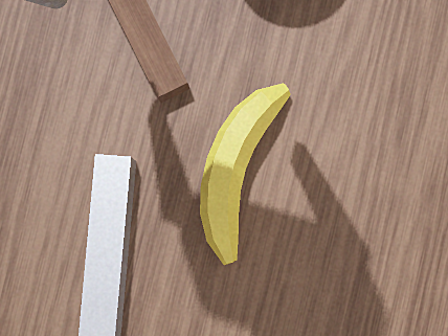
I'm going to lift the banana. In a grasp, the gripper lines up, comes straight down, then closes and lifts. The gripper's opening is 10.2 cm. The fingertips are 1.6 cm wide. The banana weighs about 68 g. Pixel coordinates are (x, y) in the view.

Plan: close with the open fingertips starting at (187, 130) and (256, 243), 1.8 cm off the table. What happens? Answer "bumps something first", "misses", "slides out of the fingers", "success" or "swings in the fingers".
slides out of the fingers
